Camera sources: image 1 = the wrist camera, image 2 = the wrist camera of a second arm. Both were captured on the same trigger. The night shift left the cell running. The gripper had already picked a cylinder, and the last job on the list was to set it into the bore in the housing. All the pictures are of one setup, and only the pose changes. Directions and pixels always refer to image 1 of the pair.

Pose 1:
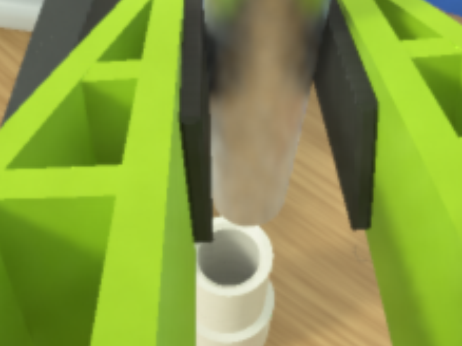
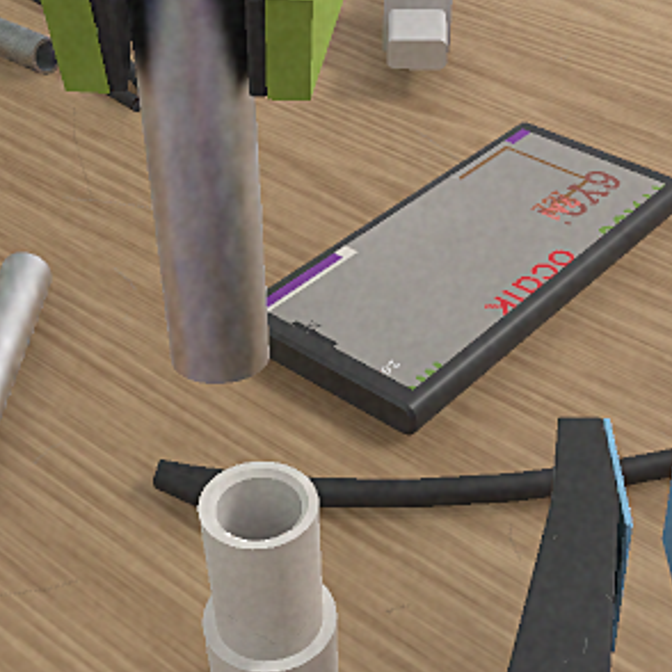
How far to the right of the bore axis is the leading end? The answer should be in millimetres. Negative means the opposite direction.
2.6
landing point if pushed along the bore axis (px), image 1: [243, 253]
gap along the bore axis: 25.2 mm

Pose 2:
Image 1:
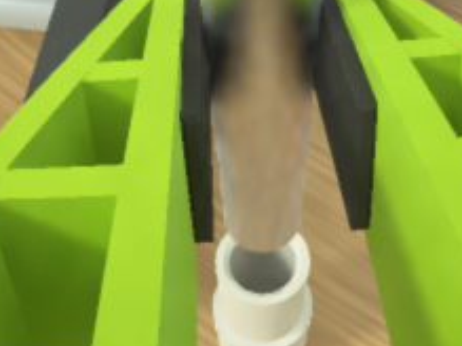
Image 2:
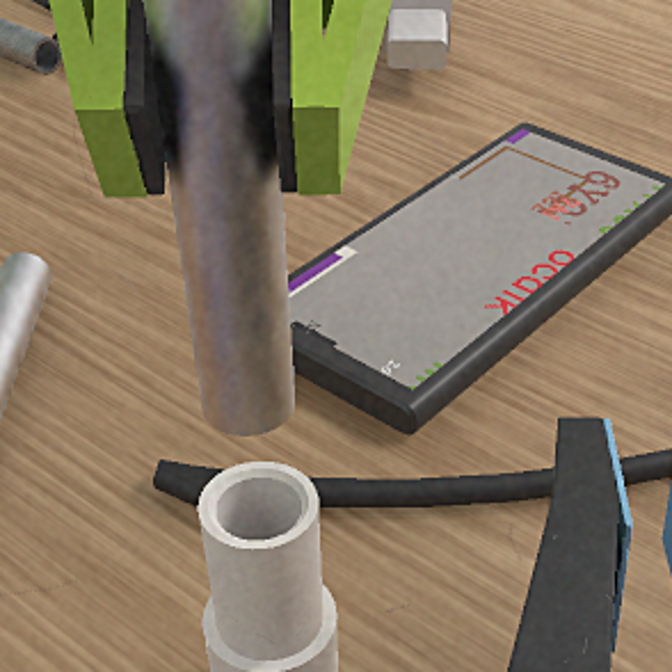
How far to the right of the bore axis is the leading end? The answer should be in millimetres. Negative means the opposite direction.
0.0
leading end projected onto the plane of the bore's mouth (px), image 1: [262, 260]
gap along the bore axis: 17.7 mm

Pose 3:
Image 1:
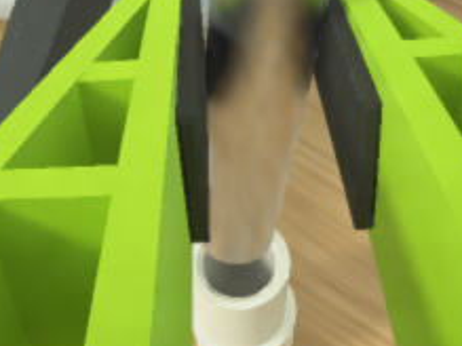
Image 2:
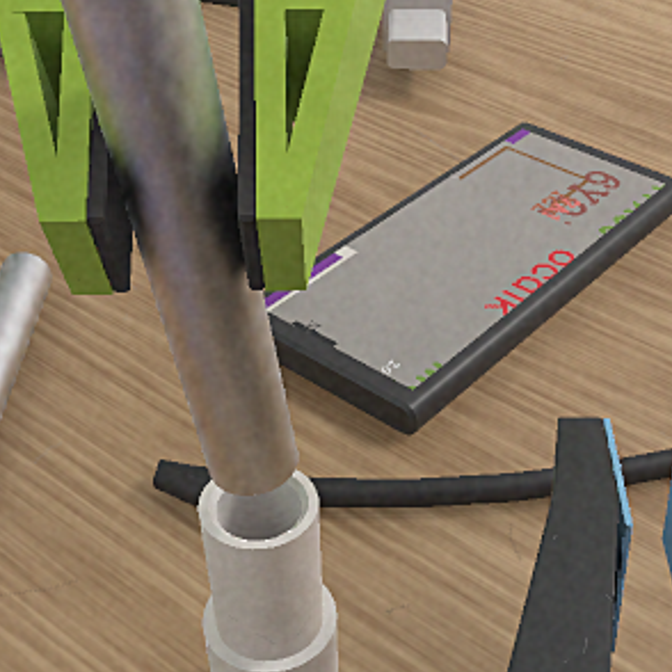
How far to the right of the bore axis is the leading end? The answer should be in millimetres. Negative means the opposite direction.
-0.1
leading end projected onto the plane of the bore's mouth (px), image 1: [237, 253]
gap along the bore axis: 9.3 mm
